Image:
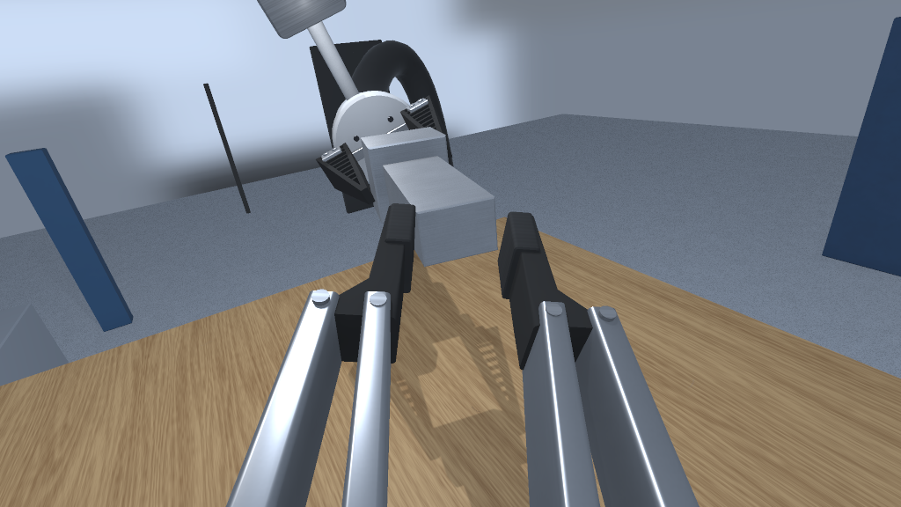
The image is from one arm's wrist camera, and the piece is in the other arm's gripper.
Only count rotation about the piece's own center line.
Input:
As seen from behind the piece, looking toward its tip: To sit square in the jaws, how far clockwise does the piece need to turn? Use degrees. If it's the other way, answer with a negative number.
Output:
20
